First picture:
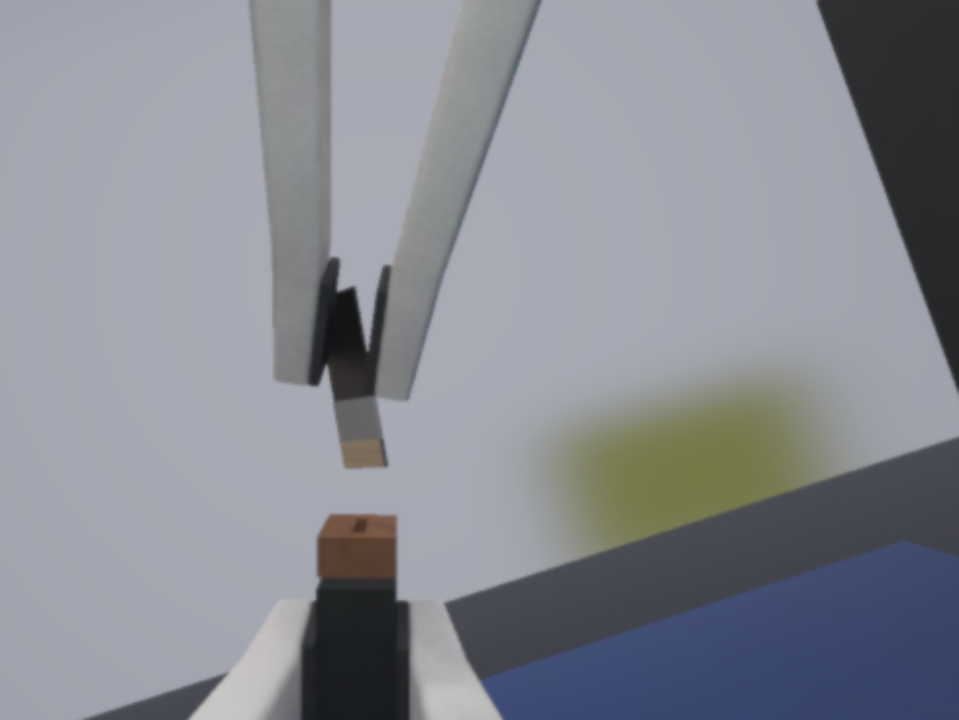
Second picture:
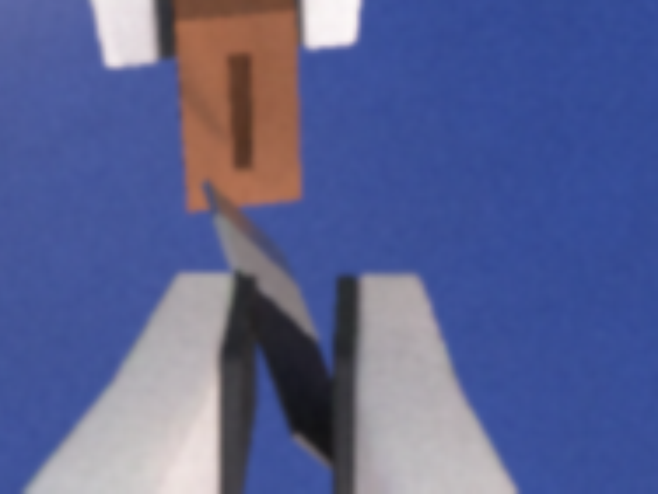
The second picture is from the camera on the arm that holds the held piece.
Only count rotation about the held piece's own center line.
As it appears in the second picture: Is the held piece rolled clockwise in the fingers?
no
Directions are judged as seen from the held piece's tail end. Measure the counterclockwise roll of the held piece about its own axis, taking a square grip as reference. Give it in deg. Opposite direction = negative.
32
